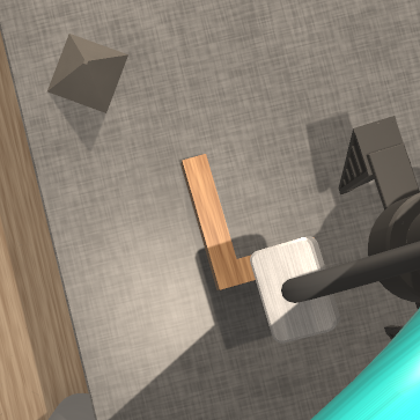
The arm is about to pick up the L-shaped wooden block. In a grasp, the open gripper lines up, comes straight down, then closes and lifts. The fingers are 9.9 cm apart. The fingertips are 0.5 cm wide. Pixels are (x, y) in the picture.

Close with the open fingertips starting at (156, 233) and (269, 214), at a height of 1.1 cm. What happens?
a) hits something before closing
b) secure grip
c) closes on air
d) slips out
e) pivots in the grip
b
